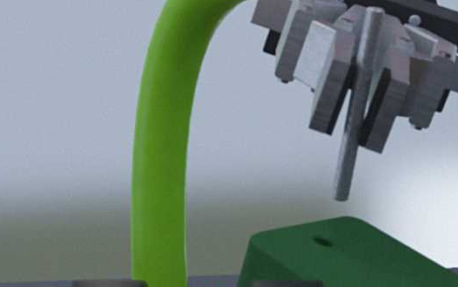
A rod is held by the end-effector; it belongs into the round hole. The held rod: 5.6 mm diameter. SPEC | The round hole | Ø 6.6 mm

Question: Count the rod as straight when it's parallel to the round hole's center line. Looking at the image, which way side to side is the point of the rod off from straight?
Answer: Right

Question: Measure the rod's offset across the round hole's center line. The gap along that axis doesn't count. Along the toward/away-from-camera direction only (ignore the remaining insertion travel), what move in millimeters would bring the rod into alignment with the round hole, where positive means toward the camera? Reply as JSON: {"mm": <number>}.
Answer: {"mm": 9.5}

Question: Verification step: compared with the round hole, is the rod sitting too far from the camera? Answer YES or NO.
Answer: YES

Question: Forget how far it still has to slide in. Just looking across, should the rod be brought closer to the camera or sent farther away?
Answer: closer

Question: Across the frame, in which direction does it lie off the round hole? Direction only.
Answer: right

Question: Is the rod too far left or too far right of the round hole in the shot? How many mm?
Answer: Right, 0.8 mm

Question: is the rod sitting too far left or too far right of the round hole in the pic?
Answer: too far right
